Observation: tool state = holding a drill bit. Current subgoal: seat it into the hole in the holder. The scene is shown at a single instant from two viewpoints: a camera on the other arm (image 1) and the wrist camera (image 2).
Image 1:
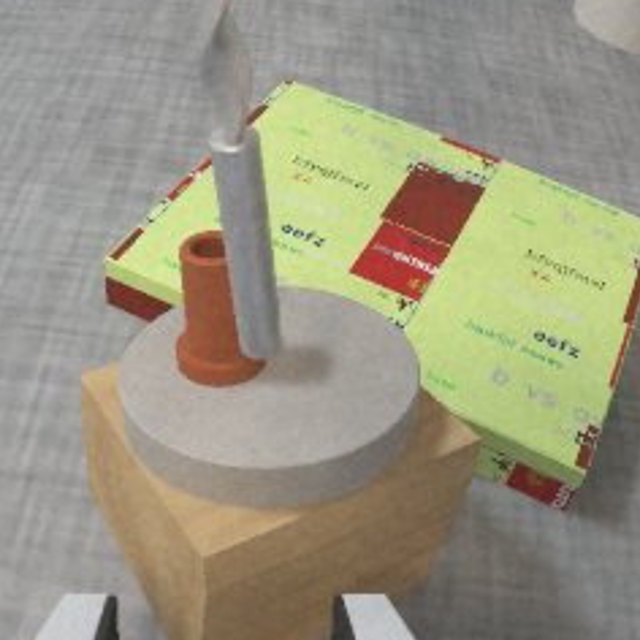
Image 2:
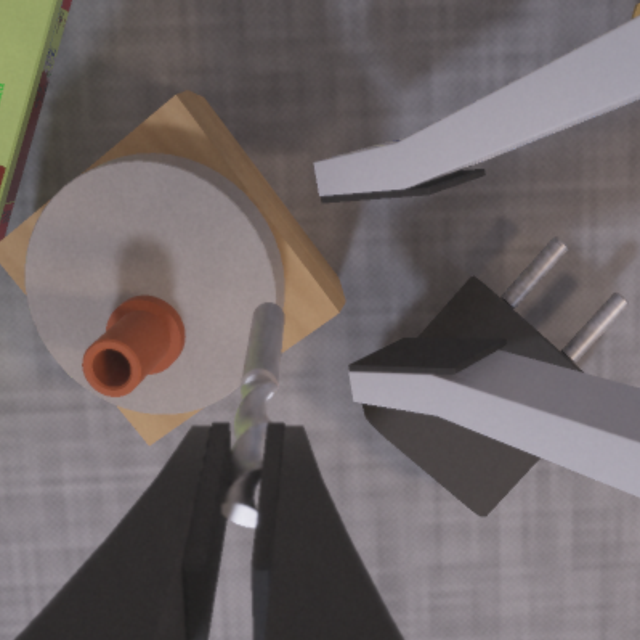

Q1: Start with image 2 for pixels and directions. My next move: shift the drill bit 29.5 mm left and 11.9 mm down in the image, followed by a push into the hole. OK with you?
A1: Not yet. Swing the drill bit's tail end 10° left and 2° up in the image, pivoting on its leading end. Then make that move, and push it straight in.
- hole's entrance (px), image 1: x=214, y=245
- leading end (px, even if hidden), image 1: x=262, y=347
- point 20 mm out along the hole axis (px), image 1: x=205, y=125
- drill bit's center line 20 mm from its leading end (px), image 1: x=245, y=219
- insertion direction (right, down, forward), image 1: [0.05, 0.78, 0.62]
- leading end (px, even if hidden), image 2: x=268, y=316
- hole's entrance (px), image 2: x=110, y=369
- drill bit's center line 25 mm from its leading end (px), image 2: x=261, y=371
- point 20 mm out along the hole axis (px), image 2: x=69, y=409
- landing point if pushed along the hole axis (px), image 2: x=272, y=312
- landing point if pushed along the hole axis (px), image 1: x=262, y=363

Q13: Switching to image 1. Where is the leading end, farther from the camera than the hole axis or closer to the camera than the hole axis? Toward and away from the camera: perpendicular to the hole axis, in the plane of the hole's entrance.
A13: closer

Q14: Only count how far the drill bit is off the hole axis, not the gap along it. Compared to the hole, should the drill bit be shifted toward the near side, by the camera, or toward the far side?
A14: Toward the far side, 31.2 mm.
